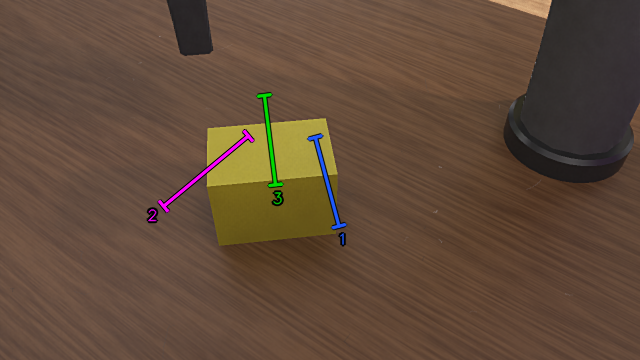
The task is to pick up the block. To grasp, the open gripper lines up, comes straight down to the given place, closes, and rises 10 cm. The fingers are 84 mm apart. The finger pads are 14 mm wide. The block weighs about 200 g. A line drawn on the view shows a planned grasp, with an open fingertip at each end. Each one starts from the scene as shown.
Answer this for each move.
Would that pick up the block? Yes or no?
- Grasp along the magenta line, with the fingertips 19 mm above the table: No
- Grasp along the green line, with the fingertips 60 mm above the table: No
